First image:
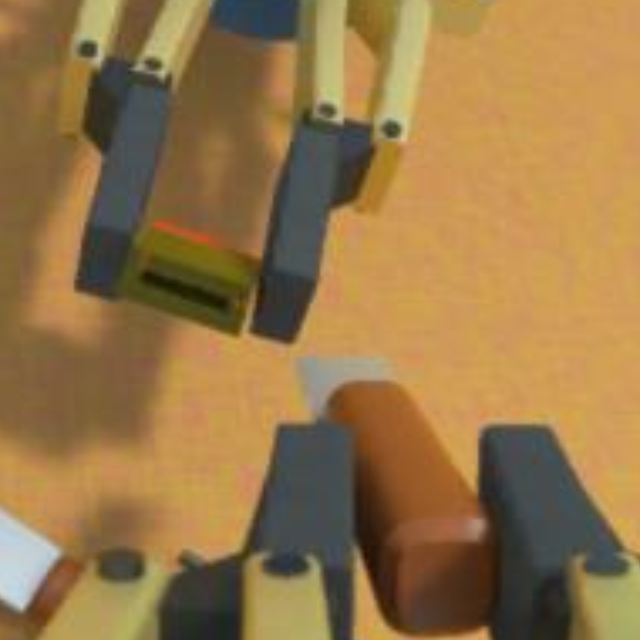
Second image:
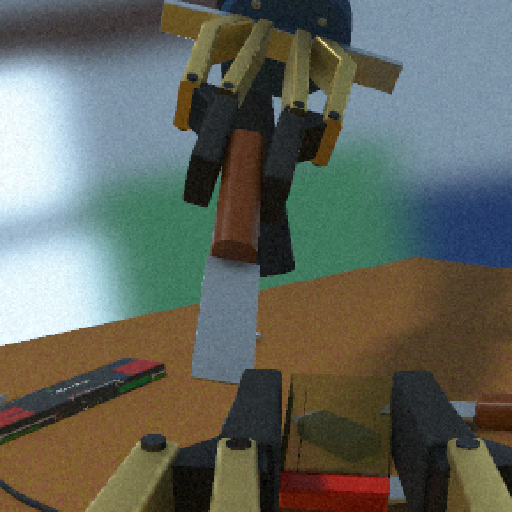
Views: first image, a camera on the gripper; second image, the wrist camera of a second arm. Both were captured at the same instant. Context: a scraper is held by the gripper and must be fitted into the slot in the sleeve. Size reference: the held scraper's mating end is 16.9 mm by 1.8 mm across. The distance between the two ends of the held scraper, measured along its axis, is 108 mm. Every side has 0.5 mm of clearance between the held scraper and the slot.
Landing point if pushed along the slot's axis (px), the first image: (337, 355)
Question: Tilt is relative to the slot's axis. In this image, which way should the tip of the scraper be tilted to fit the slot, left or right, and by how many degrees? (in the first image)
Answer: Right, 6 degrees
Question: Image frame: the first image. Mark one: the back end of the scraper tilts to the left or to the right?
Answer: right
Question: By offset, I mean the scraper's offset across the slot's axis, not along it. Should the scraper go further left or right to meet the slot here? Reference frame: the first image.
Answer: left
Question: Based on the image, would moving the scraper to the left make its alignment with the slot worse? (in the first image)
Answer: No
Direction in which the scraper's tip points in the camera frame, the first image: [-0.13, -0.14, 0.98]
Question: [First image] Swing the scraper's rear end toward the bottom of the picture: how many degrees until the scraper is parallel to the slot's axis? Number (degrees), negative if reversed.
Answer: 1
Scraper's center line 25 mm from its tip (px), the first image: (352, 390)
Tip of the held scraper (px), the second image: (222, 382)
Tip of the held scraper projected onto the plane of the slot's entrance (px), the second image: (221, 385)
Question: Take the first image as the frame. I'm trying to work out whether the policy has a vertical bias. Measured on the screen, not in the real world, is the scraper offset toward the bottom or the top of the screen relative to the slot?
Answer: Bottom
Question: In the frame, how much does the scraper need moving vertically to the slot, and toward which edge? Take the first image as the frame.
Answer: 12.7 mm, toward the top edge
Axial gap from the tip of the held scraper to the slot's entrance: 1.1 mm
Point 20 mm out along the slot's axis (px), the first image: (170, 314)
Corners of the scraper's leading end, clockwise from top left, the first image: (294, 355), (380, 354), (380, 358), (294, 359)
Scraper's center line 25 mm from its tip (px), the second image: (228, 310)
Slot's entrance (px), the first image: (184, 291)
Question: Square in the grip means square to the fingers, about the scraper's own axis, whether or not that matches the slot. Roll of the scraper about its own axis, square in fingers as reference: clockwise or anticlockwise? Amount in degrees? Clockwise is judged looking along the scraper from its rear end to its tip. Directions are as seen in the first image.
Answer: 0°
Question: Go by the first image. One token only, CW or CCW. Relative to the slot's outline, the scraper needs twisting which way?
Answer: CW
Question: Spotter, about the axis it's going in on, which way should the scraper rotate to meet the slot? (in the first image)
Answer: Clockwise
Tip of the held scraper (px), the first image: (337, 357)
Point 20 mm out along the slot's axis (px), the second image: (346, 328)
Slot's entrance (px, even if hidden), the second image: (341, 387)
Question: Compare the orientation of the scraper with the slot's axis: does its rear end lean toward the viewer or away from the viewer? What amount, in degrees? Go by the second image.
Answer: 2° toward
